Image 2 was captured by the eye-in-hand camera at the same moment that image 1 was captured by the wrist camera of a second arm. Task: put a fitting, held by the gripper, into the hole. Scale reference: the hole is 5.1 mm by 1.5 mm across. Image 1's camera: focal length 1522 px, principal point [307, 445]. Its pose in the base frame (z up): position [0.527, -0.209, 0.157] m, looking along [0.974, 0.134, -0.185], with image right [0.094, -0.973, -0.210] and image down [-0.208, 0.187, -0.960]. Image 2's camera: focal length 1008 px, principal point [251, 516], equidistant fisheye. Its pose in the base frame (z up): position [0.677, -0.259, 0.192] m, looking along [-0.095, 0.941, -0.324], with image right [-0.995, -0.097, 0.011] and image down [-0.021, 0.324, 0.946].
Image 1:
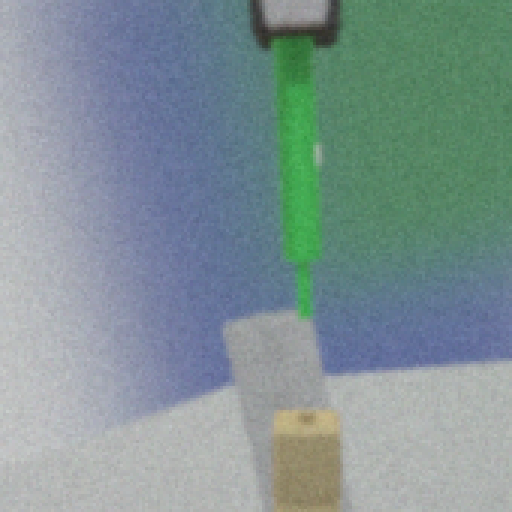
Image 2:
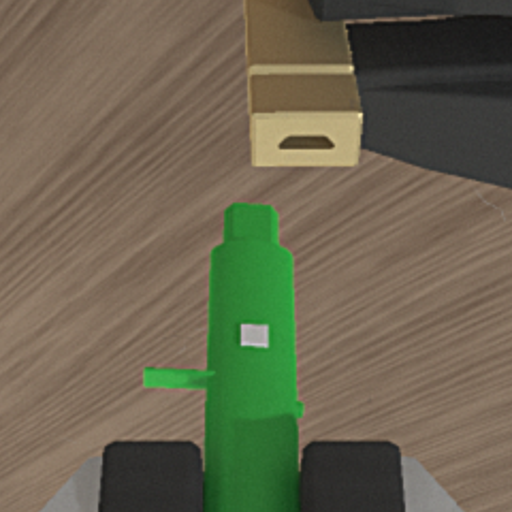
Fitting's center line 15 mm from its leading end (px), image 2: [251, 350]
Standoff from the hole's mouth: 8.7 mm
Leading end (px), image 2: [251, 207]
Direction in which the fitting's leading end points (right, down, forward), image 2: [0.00, -0.88, 0.47]

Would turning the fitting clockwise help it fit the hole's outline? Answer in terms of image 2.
No.

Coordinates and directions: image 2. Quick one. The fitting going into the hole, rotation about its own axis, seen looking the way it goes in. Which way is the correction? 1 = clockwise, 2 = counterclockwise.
2
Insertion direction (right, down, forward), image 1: [0.00, 0.98, 0.21]
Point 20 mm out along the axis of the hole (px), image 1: [307, 199]
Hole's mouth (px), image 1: [307, 418]

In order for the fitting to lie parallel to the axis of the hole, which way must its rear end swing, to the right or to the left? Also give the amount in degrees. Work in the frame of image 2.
2 degrees right

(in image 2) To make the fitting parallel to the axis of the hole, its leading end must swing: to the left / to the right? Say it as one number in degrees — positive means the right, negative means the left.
-2
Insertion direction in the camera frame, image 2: [-0.03, -0.86, 0.52]
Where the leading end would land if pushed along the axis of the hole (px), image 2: [248, 143]
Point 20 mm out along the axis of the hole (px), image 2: [324, 305]
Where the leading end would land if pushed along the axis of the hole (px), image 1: [306, 408]

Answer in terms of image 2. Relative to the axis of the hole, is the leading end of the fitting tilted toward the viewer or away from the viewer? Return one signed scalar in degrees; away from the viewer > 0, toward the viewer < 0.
-3

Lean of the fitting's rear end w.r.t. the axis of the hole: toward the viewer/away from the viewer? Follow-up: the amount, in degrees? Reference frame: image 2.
3 degrees away
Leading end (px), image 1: [306, 317]
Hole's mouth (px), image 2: [306, 142]

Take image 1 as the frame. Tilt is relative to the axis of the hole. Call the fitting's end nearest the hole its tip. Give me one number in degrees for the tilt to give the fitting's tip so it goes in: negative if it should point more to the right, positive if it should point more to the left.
+3°

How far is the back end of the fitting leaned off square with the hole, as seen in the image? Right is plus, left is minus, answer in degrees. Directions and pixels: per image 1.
-3°
